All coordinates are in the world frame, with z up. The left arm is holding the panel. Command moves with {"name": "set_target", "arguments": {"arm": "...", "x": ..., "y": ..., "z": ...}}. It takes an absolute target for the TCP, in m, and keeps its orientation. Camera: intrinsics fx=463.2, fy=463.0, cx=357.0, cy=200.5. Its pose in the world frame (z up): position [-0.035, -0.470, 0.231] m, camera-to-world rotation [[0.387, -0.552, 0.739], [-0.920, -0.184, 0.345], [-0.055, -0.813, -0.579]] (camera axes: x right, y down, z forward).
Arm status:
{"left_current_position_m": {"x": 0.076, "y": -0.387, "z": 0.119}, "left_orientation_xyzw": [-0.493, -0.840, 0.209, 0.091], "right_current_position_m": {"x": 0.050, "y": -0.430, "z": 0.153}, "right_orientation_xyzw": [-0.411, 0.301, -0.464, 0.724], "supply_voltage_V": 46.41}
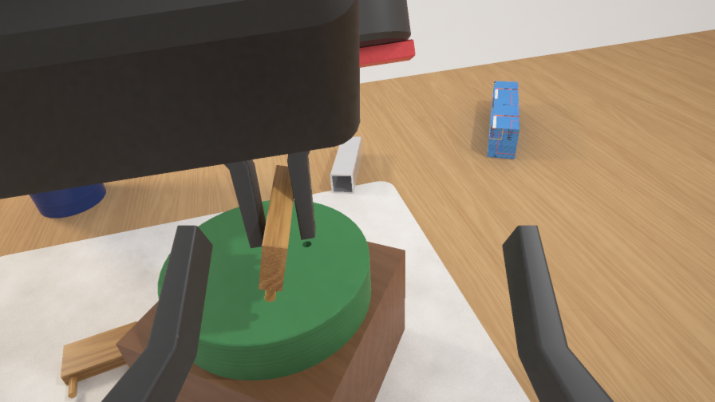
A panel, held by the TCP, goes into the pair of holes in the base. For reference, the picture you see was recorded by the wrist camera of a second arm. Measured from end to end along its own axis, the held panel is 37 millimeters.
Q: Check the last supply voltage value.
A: 46.41 V

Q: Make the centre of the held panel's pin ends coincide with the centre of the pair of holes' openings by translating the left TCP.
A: {"name": "set_target", "arguments": {"arm": "left", "x": 0.091, "y": -0.384, "z": 0.105}}
